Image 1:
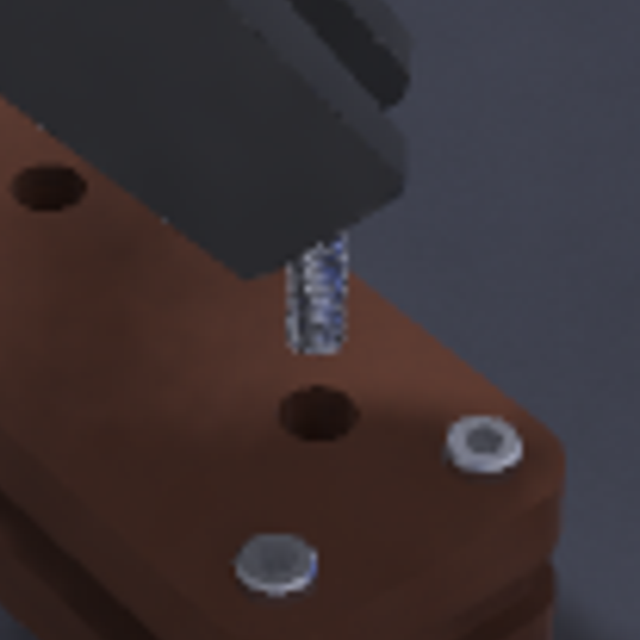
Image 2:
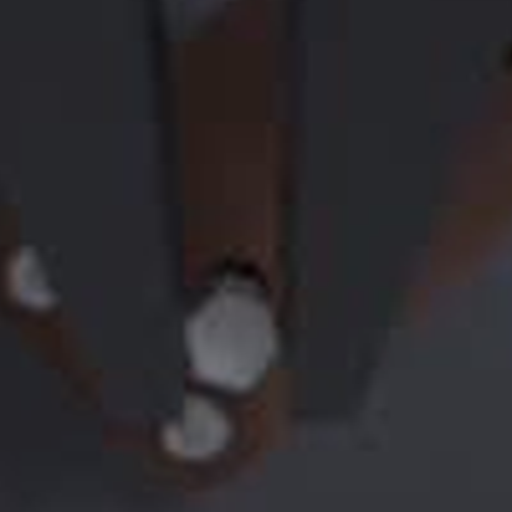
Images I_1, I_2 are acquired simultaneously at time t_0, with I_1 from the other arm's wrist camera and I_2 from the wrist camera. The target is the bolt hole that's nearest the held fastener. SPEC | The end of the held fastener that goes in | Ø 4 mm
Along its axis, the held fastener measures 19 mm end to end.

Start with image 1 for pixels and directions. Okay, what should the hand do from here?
It's lined up and straight, so push it straight in.
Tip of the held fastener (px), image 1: [315, 337]
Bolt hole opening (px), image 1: [318, 413]
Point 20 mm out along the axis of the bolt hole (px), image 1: [326, 179]
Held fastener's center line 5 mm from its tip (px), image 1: [317, 279]
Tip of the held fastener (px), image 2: [231, 299]
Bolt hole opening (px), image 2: [236, 291]
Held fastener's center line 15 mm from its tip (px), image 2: [232, 330]
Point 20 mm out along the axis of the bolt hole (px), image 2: [238, 330]
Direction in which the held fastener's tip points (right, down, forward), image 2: [0.08, -0.34, 0.94]
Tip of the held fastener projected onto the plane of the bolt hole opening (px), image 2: [231, 287]
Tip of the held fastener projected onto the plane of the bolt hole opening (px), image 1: [313, 417]

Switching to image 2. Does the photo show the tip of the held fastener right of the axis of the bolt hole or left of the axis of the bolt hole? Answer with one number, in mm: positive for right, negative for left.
-0.4
